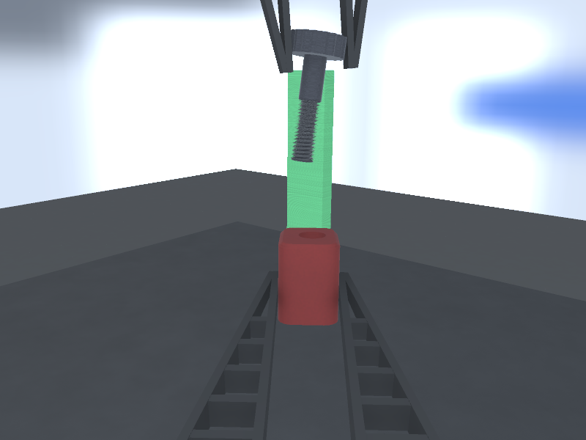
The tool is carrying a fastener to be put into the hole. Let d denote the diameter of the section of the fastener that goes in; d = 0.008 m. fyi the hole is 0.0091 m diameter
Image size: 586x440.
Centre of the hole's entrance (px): (312, 235)
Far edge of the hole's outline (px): (312, 231)
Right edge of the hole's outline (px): (326, 235)
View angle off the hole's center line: 75.6°
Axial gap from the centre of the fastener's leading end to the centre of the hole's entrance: 22.8 mm
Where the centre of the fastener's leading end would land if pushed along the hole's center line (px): (301, 225)
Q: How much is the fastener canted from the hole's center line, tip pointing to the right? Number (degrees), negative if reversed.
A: -6.7
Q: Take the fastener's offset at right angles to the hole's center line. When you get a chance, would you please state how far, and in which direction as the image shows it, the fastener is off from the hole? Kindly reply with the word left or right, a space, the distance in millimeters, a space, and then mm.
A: left 3.8 mm
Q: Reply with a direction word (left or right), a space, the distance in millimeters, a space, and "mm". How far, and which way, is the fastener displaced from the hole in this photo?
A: left 3.8 mm
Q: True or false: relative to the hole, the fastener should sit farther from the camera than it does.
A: False
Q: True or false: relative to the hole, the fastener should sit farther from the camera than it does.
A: False
